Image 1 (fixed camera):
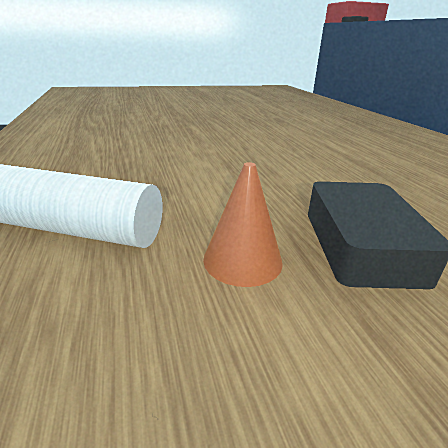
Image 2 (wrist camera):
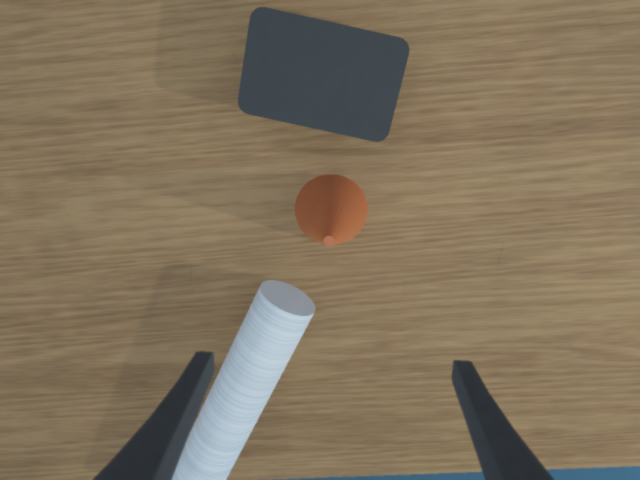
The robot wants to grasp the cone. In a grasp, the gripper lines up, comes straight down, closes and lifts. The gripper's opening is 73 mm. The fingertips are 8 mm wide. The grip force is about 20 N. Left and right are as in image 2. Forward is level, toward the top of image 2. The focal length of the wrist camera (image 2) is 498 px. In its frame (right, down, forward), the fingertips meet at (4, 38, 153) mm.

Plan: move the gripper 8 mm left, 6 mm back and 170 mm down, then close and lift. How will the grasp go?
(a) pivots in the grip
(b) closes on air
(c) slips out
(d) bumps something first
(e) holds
e

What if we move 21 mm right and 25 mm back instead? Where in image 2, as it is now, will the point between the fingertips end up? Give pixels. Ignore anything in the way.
(395, 432)
